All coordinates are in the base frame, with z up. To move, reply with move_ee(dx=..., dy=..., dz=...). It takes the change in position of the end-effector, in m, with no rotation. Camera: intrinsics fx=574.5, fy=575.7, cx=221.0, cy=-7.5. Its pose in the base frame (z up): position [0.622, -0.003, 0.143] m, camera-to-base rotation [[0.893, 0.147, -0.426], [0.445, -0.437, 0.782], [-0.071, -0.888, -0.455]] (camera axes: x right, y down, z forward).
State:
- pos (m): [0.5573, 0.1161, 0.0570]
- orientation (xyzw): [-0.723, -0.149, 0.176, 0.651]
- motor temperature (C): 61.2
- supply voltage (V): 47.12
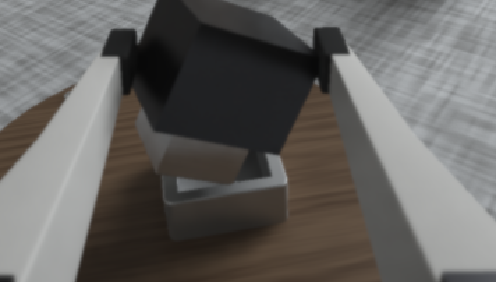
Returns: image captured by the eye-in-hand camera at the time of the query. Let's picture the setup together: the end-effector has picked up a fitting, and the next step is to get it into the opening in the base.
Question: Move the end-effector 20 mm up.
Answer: move_ee(dx=0.0000, dy=0.0000, dz=0.0200)
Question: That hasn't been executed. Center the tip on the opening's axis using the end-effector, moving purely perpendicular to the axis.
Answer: move_ee(dx=0.0043, dy=0.0132, dz=0.0000)
